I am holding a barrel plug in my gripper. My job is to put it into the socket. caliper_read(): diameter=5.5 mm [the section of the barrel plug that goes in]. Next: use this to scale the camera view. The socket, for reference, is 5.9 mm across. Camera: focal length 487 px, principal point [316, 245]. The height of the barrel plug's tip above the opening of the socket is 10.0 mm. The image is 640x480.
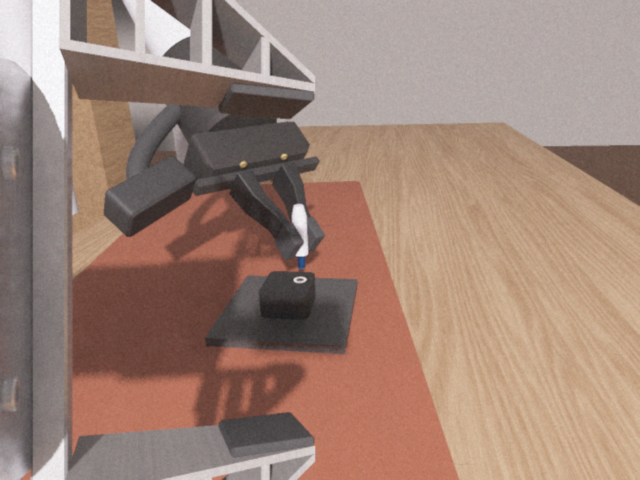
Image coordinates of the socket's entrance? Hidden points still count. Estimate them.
[300, 279]
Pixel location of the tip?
[301, 268]
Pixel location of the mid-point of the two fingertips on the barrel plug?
[305, 248]
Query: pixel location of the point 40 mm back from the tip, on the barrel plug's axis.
[298, 213]
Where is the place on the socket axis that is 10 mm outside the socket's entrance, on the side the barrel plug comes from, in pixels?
[299, 266]
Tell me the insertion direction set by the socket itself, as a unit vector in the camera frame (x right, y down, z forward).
[0.04, 0.93, 0.37]
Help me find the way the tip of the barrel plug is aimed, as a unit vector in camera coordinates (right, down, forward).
[0.04, 0.93, 0.37]
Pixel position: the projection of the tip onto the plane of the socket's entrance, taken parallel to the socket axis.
[302, 281]
